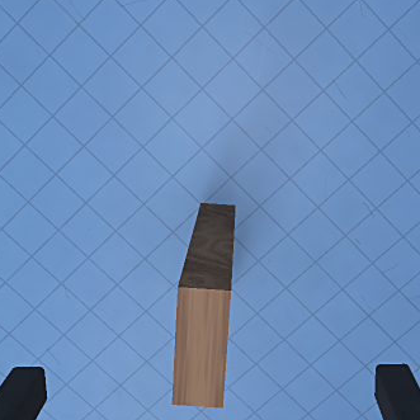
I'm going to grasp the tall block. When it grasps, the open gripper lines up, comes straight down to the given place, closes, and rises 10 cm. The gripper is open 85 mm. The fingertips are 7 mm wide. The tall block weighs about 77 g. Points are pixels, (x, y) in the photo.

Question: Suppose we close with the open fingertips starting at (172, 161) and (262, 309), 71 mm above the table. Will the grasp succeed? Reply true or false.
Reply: false
